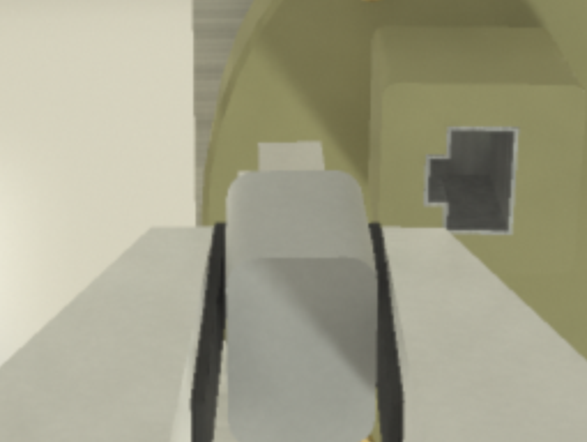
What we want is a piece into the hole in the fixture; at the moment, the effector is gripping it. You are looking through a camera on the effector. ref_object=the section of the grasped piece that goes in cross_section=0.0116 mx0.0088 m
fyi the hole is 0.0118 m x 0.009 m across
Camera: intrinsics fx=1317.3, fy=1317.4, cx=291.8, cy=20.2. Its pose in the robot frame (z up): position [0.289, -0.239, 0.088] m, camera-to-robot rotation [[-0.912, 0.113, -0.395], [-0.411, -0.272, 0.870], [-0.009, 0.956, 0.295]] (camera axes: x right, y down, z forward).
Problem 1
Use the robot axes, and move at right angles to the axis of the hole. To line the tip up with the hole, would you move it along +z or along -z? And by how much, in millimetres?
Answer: -z, 0.4 mm
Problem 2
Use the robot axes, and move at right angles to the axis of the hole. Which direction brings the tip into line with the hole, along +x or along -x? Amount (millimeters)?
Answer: -x, 18.8 mm
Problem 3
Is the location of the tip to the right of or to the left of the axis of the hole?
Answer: Left
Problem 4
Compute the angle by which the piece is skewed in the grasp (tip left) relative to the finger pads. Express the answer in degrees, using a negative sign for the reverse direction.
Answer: 2
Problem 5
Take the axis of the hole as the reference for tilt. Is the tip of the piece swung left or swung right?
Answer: It's swung left.
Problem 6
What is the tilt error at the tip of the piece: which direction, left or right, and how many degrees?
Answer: Left, 2°
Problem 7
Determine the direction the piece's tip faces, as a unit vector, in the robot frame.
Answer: [-0.38, 0.92, 0.01]
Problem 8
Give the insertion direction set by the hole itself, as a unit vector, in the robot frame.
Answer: [-0.42, 0.91, 0.00]
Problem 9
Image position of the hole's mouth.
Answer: [480, 181]
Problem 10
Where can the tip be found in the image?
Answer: [289, 191]
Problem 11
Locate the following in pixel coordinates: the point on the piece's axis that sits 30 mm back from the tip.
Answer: [300, 336]
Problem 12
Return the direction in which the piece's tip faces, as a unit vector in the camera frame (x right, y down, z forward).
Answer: [-0.03, -0.28, 0.96]
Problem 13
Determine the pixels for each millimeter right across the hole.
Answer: 9.3
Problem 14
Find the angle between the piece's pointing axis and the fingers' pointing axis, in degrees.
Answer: 2°
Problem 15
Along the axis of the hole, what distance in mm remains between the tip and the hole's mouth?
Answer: 2.5 mm
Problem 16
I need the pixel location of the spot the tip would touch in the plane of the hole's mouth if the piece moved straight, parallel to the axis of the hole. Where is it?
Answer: [289, 182]
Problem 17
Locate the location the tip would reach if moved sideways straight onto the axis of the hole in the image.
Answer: [483, 190]
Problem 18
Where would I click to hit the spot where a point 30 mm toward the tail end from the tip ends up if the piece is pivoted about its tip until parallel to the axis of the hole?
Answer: [287, 339]
